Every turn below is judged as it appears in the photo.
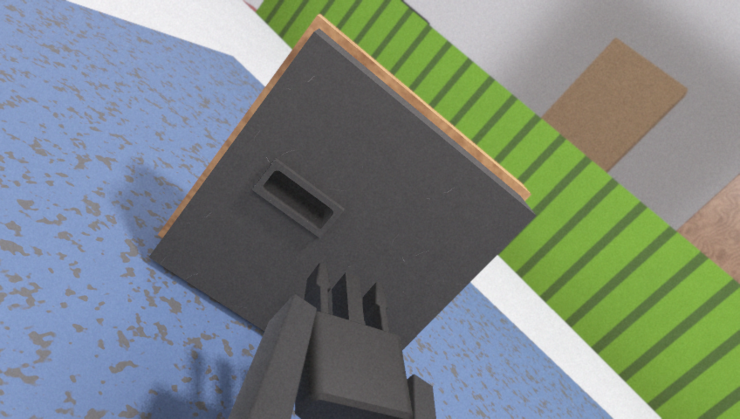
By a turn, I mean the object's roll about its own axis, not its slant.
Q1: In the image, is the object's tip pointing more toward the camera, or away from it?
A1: away

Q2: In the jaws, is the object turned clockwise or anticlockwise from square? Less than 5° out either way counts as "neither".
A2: anticlockwise

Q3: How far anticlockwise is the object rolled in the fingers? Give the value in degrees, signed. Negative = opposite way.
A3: +7
